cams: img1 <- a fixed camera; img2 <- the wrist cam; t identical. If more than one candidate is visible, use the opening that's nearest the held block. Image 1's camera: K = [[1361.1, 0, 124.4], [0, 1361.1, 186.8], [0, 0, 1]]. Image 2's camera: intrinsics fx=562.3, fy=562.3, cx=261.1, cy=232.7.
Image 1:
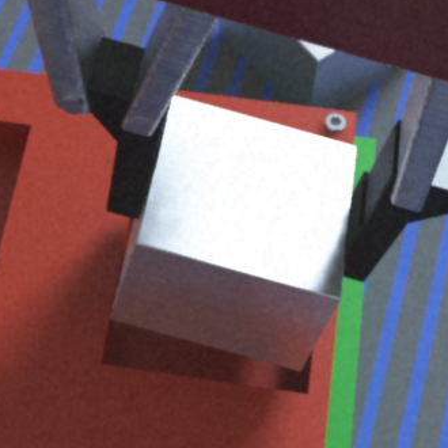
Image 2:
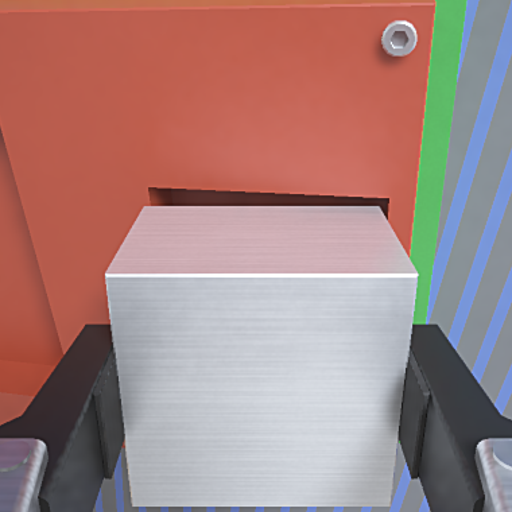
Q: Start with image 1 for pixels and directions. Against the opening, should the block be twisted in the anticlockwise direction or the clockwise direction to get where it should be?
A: anticlockwise
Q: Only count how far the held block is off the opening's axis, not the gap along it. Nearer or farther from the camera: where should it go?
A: nearer
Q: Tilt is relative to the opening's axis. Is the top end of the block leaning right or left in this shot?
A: Right.
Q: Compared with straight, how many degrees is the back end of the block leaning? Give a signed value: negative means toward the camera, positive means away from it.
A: +6°
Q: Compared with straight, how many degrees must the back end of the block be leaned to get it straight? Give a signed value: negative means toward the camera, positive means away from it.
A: -6°
